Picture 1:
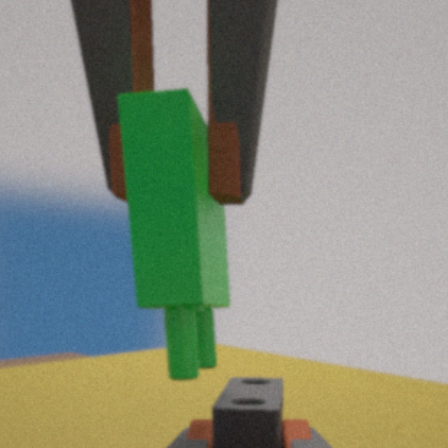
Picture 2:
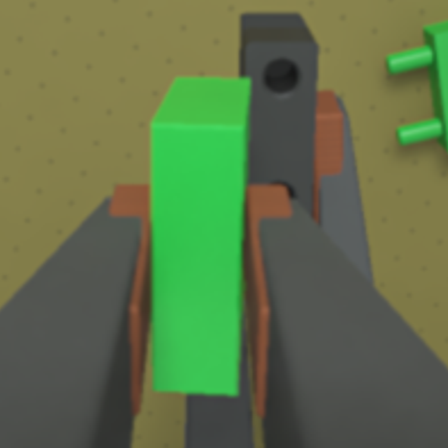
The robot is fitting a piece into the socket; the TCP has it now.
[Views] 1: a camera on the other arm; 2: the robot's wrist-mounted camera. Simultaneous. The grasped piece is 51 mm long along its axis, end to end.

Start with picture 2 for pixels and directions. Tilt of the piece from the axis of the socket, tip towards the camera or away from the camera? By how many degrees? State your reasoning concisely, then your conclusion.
Tip at [215, 168]
50 mm back along its center line: [196, 265]
If it were straight, that would be at [220, 285]
The difference has a component of 22.1 px towards the camera
At about 6.49 px/mm, that's 22.1 / 6.49 = 3.4 mm
Its back end leans asin(3.4 / 50) = 4° that way, so its tip points away from the camera
Answer: Away, 4 degrees

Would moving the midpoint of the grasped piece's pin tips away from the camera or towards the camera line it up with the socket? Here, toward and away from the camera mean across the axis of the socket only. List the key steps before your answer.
Picture 2: tip at [215, 168], socket at [279, 140]
Picture 1: tip at [195, 373], socket at [252, 390]
Let g be the gap along the axis, d the offset away from picture 2's camera, and s the offset to the right in picture 2
s ≈ -12.9 mm
In picture 2 it looks 2.1 mm out along the axis: 0.31 g + 0.95 d + 0.11 s = 2.1
In picture 1 it looks 3.8 mm out along the axis: 0.98 g - 0.19 d + 0.01 s = 3.8
Solving: g = 4.4 mm, d = 2.3 mm
Answer: Towards

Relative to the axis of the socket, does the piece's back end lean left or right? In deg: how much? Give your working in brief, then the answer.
Tip at [215, 168]
50 mm back along its center line: [196, 265]
If it were straight, that would be at [220, 285]
The difference has a component of 20.6 px left
At about 7.15 px/mm, that's 20.6 / 7.15 = 2.9 mm
Its back end leans asin(2.9 / 50) = 3° that way, so its tip points right
Answer: Left, 3 degrees

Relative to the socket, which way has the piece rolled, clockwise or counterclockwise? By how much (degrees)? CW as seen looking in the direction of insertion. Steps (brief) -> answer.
Across its tip, its midline runs from [200, 168] to [231, 169]
Matched to the socket, that would run from [200, 168] to [231, 168]
So it's rolled about 1° clockwise
Answer: Clockwise, 1 degree

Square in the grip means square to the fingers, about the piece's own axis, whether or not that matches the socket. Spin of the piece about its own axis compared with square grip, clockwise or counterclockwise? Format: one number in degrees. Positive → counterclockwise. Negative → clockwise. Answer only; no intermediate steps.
0

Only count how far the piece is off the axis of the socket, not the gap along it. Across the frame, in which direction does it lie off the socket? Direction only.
left

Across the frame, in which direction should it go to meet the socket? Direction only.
right
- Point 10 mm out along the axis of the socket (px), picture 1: [252, 347]
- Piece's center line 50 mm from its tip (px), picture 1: [177, 129]
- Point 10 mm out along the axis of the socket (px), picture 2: [284, 156]
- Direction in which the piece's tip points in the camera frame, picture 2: [0.08, -0.32, 0.95]
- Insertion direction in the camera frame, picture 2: [0.01, -0.37, 0.93]
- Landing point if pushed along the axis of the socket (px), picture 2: [215, 161]
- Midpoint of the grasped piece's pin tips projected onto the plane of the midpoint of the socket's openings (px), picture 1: [195, 393]

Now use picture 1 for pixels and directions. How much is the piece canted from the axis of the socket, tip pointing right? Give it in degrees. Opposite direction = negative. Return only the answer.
+3

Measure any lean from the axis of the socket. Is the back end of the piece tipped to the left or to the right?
left

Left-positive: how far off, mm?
12.8 mm

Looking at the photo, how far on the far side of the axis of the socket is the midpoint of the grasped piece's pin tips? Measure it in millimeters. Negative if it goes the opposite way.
-2.7
